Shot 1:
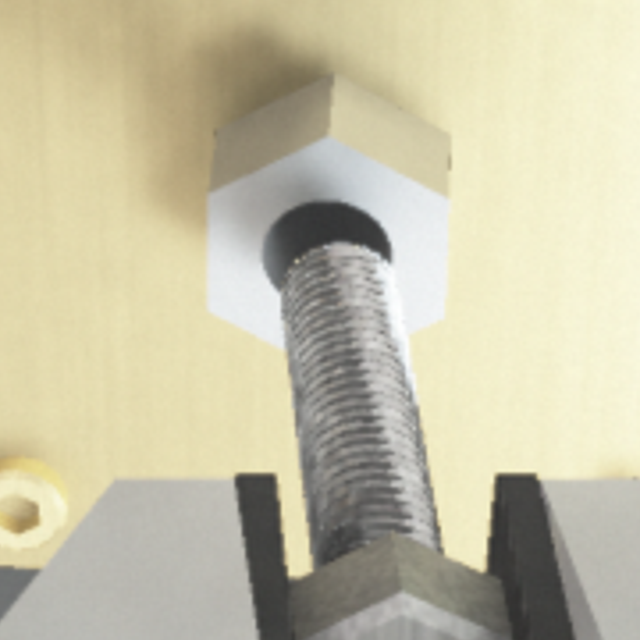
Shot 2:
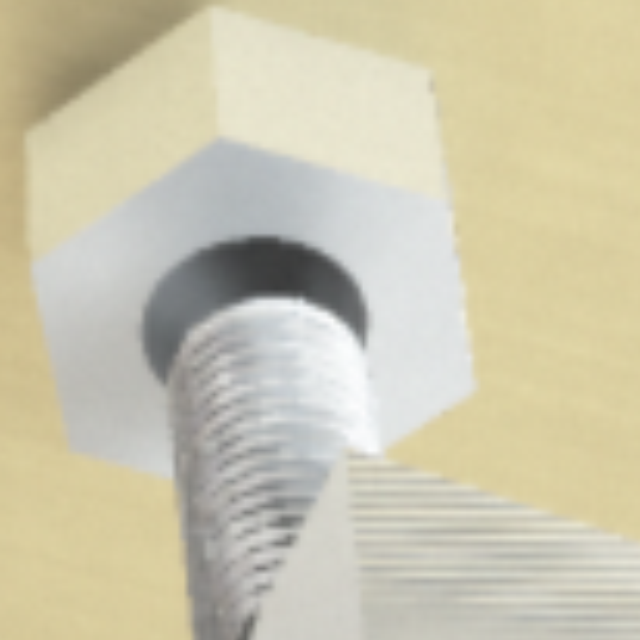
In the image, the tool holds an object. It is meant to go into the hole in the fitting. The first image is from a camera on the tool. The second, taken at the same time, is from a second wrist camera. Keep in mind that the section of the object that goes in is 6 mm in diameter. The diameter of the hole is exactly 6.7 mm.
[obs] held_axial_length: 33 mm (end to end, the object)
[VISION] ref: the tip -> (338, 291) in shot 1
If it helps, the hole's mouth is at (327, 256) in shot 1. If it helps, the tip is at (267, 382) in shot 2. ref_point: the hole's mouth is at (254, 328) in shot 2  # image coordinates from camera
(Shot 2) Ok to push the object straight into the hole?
No. Tilt the object's back end 6.7° away from the camera, pivoting on its tip. Move the object 0.7 mm away from the camera. Then guide it straight in.
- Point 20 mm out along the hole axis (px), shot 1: (308, 485)
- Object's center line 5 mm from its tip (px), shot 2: (280, 474)
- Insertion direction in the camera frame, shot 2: [0.01, -0.68, 0.73]
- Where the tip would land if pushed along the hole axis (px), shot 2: (261, 310)
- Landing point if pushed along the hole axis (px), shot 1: (340, 255)
